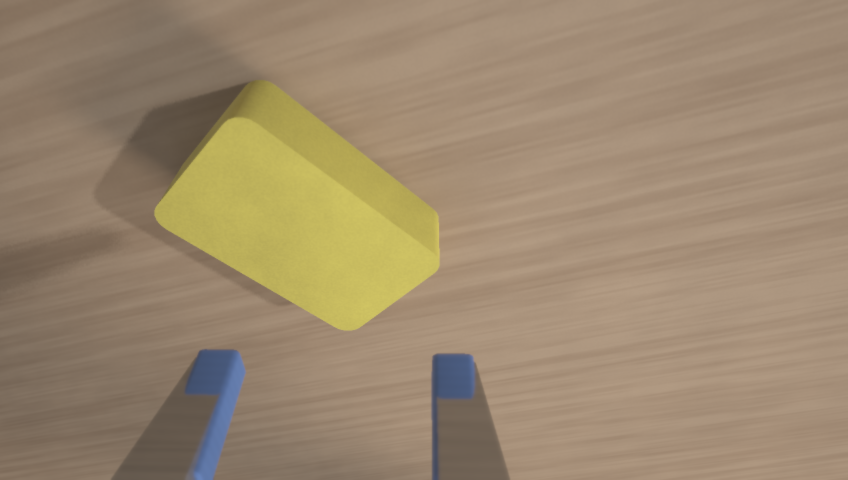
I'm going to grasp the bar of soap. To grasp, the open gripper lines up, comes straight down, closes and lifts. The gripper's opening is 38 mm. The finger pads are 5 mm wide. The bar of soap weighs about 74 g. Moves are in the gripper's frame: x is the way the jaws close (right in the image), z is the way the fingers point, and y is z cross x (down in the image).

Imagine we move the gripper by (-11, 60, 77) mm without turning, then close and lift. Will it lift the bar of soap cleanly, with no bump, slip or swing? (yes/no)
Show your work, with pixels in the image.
Open fingertips: (298, 291) and (398, 293)
Their height above the table: 8 mm
Way in: clear.
The fingers overlap it by 15 mm from their tips.
They meet a corner or a slope.
That's too steep for friction to hold.
Answer: no

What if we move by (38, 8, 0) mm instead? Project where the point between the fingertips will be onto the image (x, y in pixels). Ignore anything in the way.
(520, 389)

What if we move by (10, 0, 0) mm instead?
(388, 363)

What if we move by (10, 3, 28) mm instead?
(395, 276)

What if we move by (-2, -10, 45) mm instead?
(351, 192)

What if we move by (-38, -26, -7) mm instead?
(82, 296)

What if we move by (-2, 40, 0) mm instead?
(343, 461)
